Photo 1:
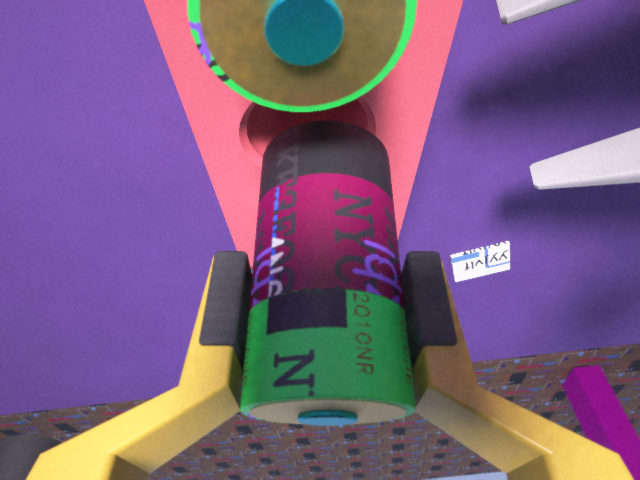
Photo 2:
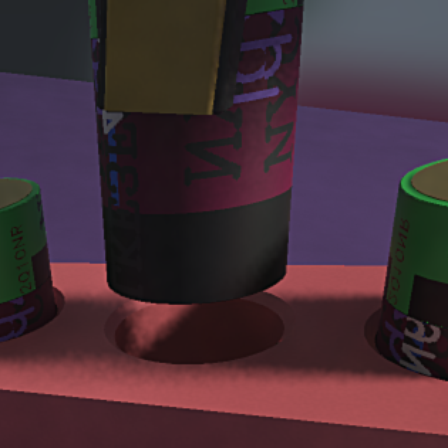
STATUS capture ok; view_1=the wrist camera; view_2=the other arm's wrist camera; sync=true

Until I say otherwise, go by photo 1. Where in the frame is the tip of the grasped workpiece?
[325, 166]
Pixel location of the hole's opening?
[308, 136]
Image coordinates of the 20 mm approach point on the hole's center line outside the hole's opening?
[312, 194]
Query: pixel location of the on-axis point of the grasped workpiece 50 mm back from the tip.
[327, 356]
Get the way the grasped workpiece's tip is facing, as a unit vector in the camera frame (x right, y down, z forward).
[0.00, -0.86, 0.51]
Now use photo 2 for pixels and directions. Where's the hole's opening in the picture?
[196, 320]
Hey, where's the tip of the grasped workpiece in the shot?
[193, 275]
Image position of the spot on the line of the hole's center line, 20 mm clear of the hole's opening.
[195, 223]
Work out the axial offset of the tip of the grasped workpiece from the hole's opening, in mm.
11.3 mm
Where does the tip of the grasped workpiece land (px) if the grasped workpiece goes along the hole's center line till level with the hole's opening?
[194, 329]
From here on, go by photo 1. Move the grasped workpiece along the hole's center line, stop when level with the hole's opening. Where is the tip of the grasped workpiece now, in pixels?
[322, 134]
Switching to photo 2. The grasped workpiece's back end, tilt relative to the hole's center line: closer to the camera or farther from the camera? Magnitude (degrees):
Farther, 3.8°
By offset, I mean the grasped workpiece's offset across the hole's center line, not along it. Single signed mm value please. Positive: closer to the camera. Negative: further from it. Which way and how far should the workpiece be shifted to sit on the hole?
-4.0
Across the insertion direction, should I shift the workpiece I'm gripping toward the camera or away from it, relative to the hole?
I should shift it away from the camera.
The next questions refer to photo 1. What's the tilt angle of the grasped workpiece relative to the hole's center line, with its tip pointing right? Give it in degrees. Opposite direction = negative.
3.8
